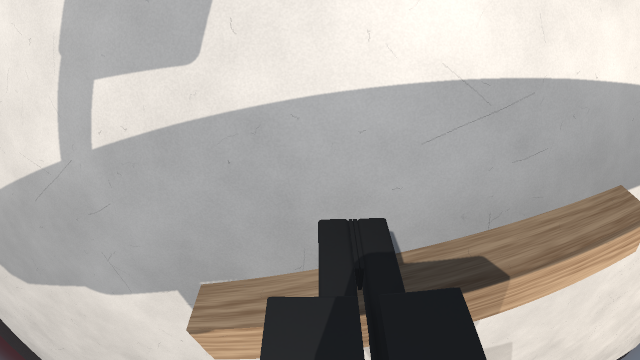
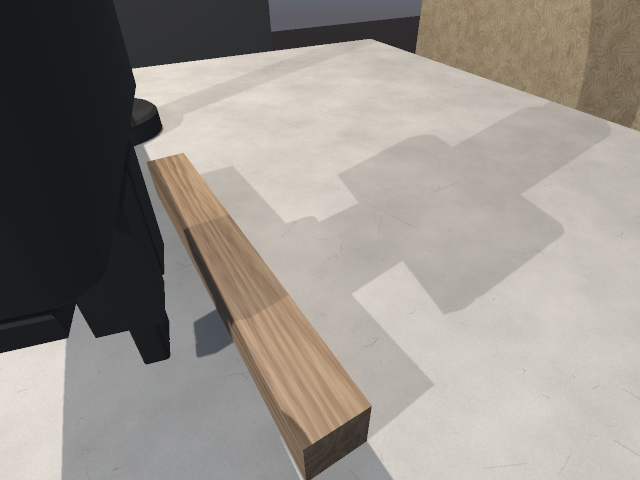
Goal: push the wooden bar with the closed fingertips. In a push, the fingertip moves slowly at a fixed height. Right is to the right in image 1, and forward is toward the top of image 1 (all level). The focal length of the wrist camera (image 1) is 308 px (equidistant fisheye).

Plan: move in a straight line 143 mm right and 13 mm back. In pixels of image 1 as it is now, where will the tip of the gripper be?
(616, 232)

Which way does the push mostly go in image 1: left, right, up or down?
right

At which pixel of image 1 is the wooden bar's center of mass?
(452, 284)

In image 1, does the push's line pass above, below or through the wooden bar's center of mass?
Above it

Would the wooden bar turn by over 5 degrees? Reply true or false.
true
